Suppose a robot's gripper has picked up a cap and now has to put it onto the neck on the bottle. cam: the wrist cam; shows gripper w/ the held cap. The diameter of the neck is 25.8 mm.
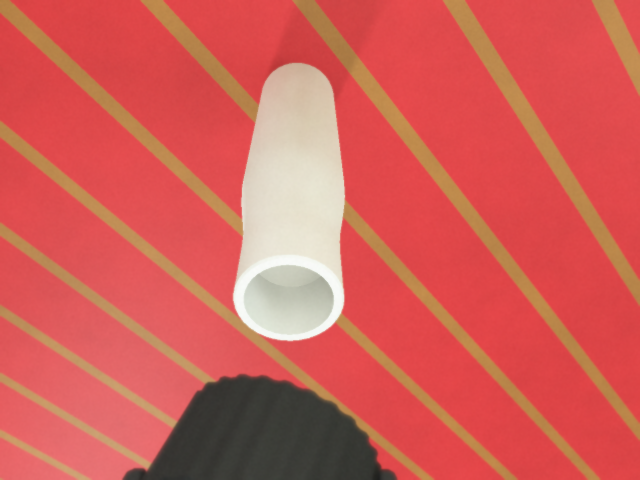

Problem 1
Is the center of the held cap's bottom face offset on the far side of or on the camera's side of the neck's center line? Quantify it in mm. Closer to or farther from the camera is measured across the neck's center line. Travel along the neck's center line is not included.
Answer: 7.4 mm to the camera's side
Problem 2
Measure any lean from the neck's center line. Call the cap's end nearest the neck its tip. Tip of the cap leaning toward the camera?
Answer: Yes
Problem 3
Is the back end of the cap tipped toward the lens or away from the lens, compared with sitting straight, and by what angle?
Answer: Away from the lens, 1.7°
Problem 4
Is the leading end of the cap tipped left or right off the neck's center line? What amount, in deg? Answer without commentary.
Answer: 17.9° right
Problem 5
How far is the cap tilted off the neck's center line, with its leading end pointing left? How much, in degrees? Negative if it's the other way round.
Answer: -17.9
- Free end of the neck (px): (288, 301)
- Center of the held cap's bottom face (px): (281, 447)
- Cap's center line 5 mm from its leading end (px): (269, 475)
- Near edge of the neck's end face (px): (290, 258)
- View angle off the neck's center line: 39.9°
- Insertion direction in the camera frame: [-0.02, -0.55, 0.83]
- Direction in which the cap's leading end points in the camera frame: [0.29, -0.53, 0.79]
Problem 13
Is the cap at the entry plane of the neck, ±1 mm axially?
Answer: No
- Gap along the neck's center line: 44.7 mm
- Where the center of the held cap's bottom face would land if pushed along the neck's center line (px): (288, 276)
